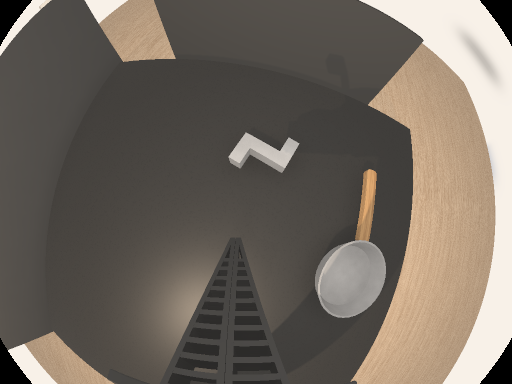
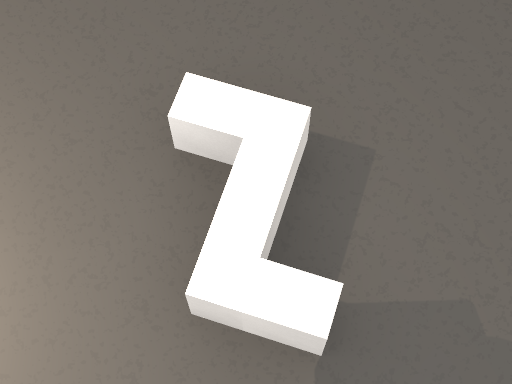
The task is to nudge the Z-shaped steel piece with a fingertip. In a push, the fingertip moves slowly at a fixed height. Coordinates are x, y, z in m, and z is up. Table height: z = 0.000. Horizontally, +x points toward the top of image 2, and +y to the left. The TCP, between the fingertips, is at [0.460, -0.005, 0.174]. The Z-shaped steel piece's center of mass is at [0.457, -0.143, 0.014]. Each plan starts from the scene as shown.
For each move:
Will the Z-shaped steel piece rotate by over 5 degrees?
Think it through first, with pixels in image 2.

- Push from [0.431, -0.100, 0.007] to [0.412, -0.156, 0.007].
Center of mass: [251, 209]
Path: [142, 278] to [286, 324]
Looking along the push, its line passes 0.038 m right of the center of mass.
Pushing on the right turns it counterclockwise.
Answer: Yes

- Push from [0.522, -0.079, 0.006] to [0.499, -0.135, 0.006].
Center of mass: [251, 209]
Path: [106, 78] to [233, 125]
Looking along the push, its line passes 0.036 m left of the center of mass.
Pushing on the left turns it clockwise.
Answer: Yes

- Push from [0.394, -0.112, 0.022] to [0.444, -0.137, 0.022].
Center of mass: [251, 209]
Path: [163, 363] to [236, 232]
Looking along the push, its line passes 0.001 m right of the center of mass.
That leaves almost no lever to turn it.
Answer: No
